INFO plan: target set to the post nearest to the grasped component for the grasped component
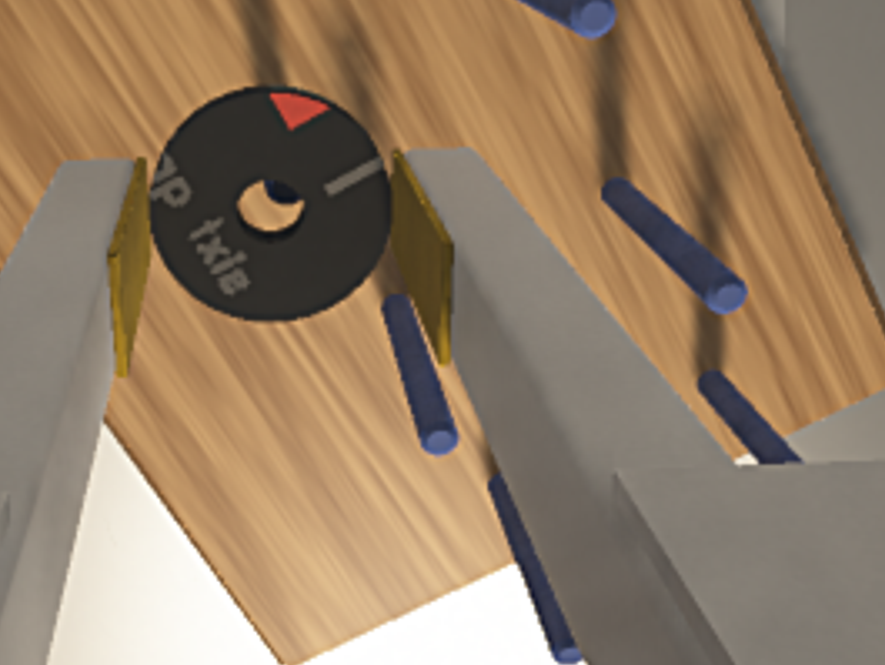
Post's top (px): x=286, y=187
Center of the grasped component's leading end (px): x=270, y=200
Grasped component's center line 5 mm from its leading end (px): x=270, y=210
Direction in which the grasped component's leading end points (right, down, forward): [0.00, -0.32, 0.95]
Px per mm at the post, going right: 5.8
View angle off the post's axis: 19°
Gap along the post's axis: 4 mm
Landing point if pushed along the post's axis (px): x=269, y=192
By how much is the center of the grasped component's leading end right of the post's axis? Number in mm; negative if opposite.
-3
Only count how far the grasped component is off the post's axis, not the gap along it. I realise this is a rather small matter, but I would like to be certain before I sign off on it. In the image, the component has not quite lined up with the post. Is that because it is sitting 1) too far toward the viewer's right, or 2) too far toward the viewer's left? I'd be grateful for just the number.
2
